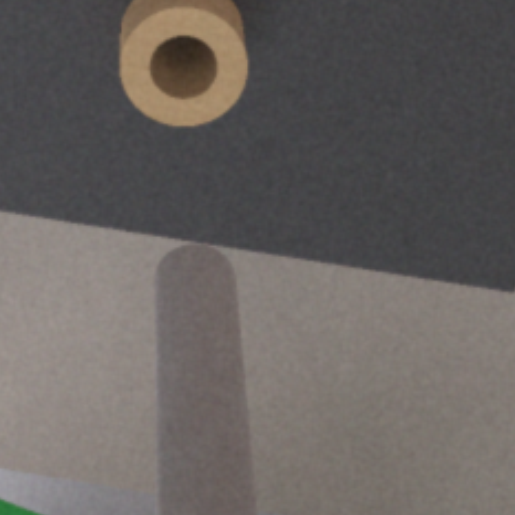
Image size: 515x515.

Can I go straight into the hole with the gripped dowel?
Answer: Yes. It's lined up and straight, so slide it straight in.
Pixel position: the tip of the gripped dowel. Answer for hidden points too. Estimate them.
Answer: (195, 280)
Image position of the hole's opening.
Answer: (183, 67)
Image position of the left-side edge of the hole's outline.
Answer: (149, 68)
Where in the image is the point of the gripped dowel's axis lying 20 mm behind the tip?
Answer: (204, 459)
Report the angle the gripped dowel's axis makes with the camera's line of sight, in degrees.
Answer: 27 degrees
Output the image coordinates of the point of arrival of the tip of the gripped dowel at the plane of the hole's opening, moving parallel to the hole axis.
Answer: (183, 67)
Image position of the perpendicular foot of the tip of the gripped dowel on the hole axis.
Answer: (194, 280)
